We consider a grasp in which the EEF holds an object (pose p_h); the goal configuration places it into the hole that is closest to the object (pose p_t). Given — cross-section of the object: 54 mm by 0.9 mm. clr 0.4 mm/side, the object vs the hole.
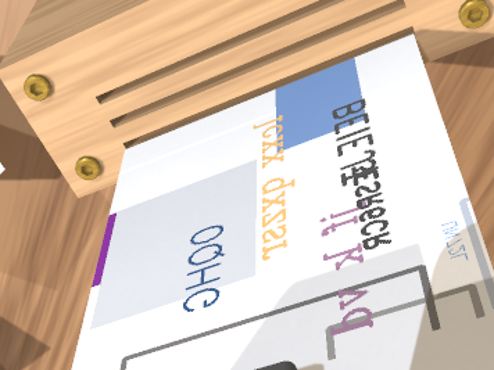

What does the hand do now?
It's lined up and straight, so slide it straight in.
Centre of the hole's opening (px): (260, 92)
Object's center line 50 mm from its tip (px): (261, 275)
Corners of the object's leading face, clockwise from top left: (131, 146), (405, 36), (406, 41), (134, 150)
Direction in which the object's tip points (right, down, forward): [0.08, -0.62, 0.78]
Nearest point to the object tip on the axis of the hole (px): (260, 97)
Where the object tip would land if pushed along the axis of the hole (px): (261, 91)
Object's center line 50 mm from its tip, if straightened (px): (259, 272)
